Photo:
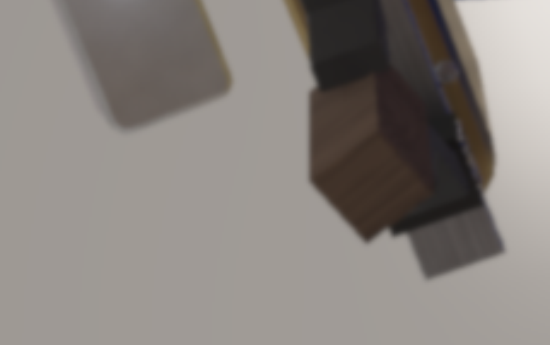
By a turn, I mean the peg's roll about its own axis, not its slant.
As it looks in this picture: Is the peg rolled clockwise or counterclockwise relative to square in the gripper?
Counterclockwise
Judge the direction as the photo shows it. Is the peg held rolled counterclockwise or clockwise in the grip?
Counterclockwise
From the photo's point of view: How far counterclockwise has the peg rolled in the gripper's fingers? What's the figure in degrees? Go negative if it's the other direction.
19
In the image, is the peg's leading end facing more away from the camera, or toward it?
Toward
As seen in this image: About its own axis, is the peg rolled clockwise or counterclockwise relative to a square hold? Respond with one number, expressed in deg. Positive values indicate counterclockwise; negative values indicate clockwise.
19
